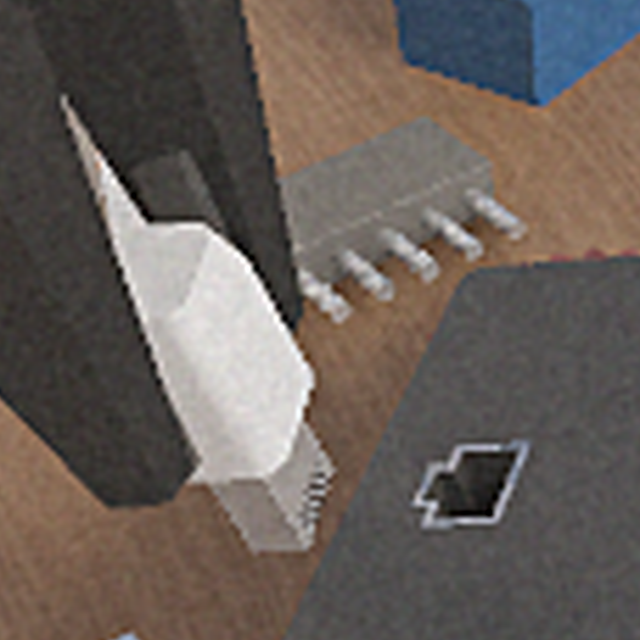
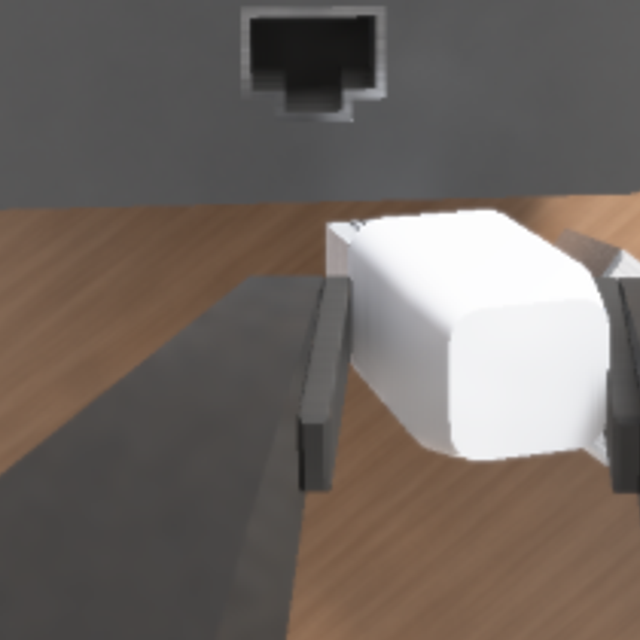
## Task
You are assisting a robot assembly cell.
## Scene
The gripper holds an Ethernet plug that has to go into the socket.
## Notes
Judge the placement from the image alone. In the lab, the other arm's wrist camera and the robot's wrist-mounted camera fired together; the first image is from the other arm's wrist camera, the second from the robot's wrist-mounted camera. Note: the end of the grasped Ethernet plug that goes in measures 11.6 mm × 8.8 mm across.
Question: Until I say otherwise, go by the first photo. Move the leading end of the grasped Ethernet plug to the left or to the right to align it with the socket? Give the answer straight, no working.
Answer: Right

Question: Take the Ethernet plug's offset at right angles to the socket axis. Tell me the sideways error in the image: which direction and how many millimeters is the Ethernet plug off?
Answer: Left, 19.9 mm

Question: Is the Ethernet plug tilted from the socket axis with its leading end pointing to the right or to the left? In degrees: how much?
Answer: 6° right

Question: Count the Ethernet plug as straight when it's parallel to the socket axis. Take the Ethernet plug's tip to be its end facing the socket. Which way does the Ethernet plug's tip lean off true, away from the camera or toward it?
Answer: Away

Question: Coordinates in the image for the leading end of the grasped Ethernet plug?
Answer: (294, 511)

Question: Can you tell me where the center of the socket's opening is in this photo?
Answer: (476, 484)

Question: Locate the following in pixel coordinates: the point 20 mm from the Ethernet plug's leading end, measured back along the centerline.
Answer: (223, 395)

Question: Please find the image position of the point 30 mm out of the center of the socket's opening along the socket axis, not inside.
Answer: (397, 260)

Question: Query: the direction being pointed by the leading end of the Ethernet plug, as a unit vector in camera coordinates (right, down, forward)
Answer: [0.29, 0.59, 0.75]

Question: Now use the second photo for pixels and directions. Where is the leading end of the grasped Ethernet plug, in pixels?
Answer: (383, 251)

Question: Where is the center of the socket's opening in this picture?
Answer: (313, 53)

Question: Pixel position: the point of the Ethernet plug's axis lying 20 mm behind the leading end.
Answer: (449, 308)

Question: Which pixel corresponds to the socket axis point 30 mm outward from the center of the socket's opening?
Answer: (320, 110)

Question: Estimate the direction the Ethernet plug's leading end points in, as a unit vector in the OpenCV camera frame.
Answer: [-0.31, -0.07, 0.95]

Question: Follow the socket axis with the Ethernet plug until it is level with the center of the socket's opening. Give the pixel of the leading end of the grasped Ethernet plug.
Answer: (382, 245)

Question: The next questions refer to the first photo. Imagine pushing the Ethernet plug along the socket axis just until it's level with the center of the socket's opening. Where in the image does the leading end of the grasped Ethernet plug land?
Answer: (301, 528)

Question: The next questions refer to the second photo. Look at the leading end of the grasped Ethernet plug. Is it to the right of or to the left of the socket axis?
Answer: Right

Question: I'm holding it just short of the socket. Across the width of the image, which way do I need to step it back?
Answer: To the left.
